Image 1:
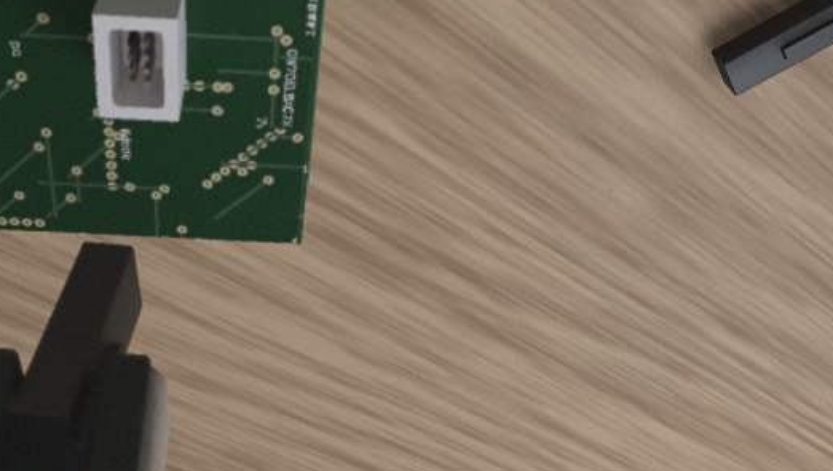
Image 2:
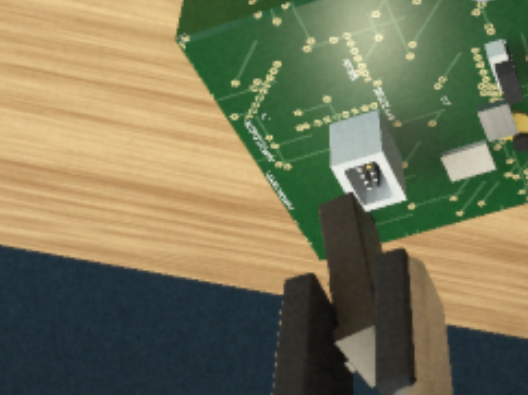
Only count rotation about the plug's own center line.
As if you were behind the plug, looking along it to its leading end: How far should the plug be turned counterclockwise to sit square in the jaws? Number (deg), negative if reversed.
-4
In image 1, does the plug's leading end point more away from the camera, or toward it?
Away
